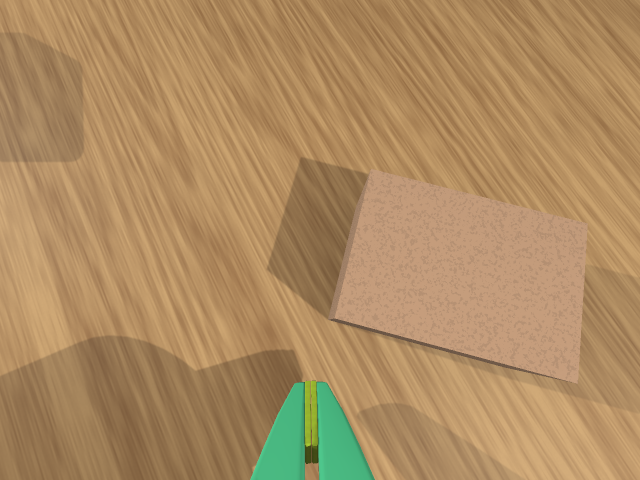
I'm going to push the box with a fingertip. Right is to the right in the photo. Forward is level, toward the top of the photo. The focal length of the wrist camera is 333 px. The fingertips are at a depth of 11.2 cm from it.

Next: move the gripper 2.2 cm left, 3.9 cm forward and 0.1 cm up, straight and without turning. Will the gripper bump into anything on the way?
No

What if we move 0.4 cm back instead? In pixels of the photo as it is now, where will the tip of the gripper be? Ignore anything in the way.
(310, 400)

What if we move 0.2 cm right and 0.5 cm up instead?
(316, 392)
